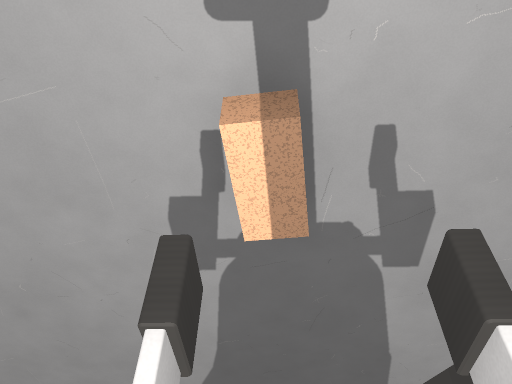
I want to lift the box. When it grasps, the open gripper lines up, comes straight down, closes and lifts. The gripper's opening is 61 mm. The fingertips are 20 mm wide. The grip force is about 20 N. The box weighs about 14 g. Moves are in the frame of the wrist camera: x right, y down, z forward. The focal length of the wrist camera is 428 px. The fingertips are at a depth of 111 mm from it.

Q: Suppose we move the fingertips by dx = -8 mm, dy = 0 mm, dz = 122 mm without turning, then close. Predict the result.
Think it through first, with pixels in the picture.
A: Open fingertips: (213, 226) and (325, 224)
Their height above the table: 12 mm
Way in: clear.
The fingers overlap it by 11 mm from their tips.
Width at the pads: 33 mm
Once gripped, the pads press on it head-on.
Weight: about 14 g
Center of mass: (268, 171), 34 mm horizontally from the middle of where it's gripped
The pads can hold that.
Answer: It's held firmly, and lifts cleanly.
